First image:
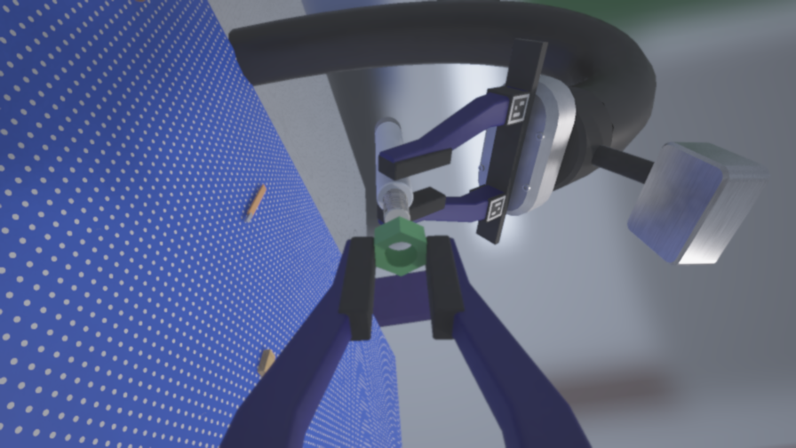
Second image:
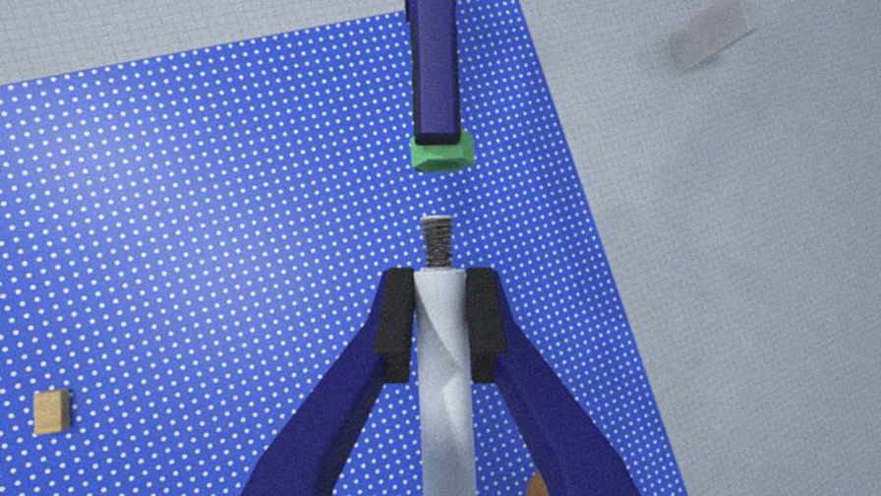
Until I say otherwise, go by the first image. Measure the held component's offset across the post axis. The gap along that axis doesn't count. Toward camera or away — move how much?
3.3 mm away from the camera.
